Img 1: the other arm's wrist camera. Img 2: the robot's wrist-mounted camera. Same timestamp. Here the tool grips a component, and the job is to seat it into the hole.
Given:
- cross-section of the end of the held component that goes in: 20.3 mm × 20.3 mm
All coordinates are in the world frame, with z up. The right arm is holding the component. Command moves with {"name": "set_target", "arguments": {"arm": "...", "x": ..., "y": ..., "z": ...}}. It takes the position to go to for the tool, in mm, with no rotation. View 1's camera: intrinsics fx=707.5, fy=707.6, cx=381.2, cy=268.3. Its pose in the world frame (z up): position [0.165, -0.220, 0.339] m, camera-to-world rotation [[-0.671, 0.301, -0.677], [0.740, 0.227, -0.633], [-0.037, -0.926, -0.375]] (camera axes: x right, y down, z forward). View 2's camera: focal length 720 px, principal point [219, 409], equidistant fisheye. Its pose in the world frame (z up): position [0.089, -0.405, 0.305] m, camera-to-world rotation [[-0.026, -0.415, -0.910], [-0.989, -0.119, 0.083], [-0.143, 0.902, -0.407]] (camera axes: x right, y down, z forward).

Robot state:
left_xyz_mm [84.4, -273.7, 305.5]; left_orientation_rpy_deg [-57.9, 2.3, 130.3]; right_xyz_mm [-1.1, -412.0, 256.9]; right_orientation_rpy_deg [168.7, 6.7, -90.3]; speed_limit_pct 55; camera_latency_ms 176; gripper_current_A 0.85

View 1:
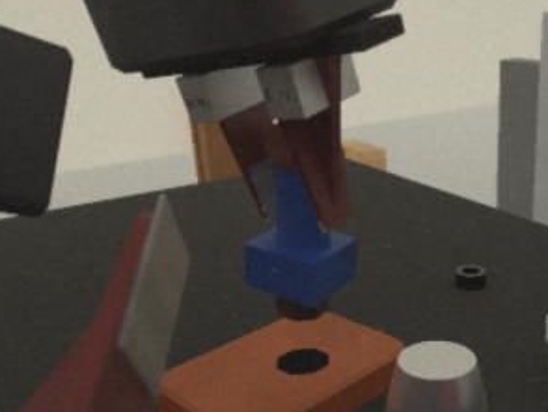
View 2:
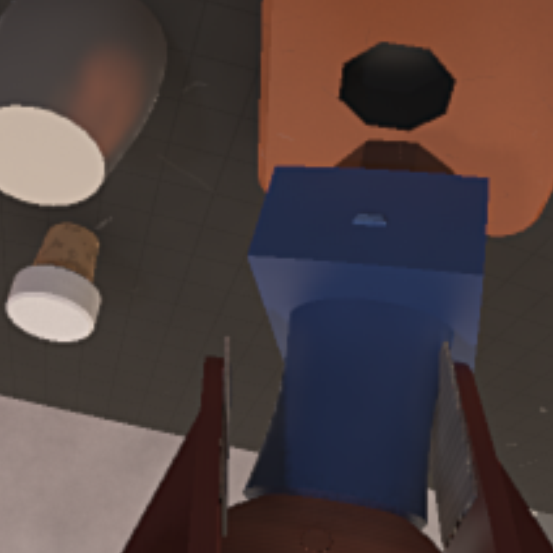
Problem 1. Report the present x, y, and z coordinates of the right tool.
[-1.1, -412.0, 256.9]

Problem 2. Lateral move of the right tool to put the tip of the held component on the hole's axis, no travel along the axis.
{"name": "set_target", "arguments": {"arm": "right", "x": 0.7, "y": -412.0, "z": 256.9}}
